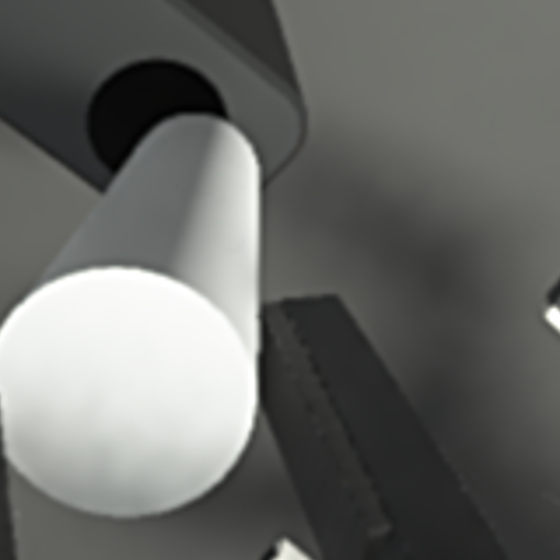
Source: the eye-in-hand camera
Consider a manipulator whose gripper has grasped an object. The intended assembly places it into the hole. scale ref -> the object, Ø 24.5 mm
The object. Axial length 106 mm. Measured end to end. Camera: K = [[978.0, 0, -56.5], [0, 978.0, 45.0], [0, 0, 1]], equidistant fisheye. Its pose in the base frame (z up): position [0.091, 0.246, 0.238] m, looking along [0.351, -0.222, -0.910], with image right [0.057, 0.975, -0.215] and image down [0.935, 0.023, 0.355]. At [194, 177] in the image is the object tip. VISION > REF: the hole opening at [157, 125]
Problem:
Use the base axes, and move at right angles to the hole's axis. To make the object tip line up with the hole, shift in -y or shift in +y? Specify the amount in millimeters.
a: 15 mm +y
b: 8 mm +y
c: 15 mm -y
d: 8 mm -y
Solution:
d
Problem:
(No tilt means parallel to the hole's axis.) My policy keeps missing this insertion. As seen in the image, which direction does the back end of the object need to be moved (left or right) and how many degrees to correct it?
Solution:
Right, 4.5 degrees
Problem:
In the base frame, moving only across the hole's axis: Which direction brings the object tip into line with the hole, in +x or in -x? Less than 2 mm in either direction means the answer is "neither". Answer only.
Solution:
-x
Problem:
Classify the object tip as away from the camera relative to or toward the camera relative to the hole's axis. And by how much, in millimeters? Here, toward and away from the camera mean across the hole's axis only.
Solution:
away, 9 mm
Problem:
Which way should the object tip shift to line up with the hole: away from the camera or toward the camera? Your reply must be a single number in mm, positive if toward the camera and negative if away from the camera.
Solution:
+9
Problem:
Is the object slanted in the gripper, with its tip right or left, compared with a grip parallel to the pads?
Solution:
right
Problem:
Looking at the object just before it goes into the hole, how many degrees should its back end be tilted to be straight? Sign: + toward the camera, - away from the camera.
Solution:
-17.5°
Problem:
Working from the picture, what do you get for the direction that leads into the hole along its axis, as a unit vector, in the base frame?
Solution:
[0.00, 0.00, -1.00]
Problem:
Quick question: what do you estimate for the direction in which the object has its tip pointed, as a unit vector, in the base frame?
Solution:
[0.30, 0.09, -0.95]
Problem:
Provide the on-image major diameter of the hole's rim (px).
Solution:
143 px
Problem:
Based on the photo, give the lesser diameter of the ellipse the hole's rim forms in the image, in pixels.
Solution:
130 px
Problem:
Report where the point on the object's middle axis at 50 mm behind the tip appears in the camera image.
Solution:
[172, 243]
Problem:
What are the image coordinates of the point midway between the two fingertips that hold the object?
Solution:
[123, 344]
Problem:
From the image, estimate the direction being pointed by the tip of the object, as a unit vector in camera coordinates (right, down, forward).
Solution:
[0.31, -0.06, 0.95]
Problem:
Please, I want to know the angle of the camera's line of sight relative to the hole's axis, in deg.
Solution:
25.4°
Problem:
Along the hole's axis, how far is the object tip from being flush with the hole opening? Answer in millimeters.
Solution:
4 mm
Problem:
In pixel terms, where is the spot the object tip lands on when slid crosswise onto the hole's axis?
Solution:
[156, 134]
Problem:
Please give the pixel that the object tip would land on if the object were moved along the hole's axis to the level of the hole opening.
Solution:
[194, 168]
